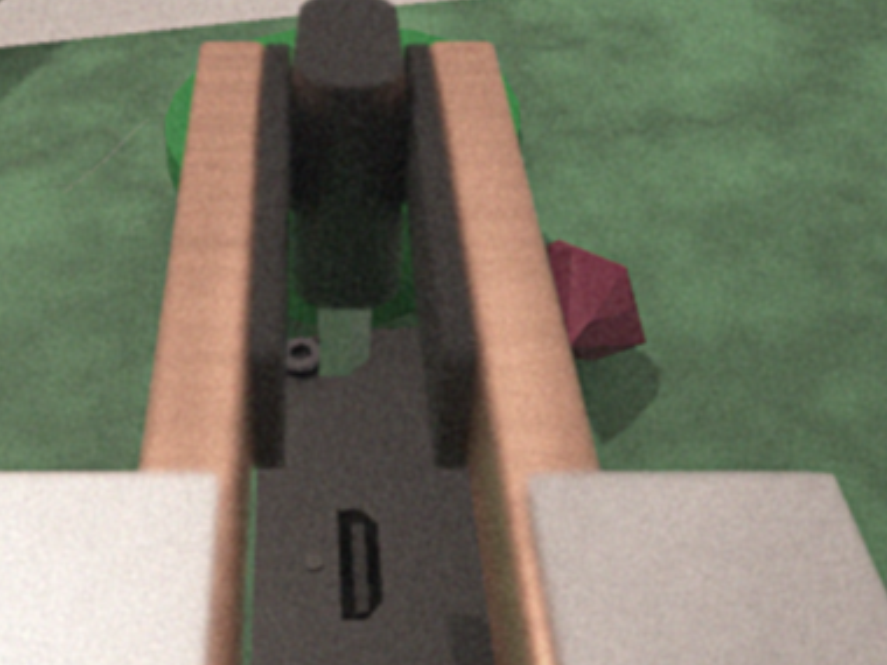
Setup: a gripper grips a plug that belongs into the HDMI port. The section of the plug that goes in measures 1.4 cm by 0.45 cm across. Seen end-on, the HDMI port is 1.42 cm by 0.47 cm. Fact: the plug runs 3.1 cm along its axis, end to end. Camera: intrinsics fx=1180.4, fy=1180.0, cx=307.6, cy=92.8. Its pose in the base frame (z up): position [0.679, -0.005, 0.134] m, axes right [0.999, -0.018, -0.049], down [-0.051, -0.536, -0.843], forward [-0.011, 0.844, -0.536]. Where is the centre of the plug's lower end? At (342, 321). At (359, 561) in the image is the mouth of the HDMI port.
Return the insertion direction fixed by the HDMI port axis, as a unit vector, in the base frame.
[0.00, 0.00, -1.00]
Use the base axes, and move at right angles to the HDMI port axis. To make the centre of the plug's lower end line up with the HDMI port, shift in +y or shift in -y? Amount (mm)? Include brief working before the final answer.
Move right ≈ 0.7 mm, along [1.00, -0.02, 0.00]
Move away from the camera ≈ 0.3 mm, along [0.02, 1.00, 0.00]
y: 0.7 × -0.02 + 0.3 × 1.0 = 0.3 mm
Answer: +y, 0.3 mm
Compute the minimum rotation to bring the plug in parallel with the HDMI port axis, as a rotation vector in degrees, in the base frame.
[-1, -3, 0]
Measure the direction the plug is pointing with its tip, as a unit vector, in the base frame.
[-0.05, 0.02, -1.00]
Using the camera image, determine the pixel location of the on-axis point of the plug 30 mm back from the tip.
(348, 51)
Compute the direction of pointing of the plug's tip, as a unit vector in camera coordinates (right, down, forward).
[0.00, 0.83, 0.56]
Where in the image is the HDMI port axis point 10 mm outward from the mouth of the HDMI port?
(357, 502)
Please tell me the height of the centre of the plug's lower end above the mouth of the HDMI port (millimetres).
36.6 mm
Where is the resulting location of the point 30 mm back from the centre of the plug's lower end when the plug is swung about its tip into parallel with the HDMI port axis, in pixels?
(330, 47)
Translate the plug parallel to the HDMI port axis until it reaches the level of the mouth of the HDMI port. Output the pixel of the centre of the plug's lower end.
(353, 564)
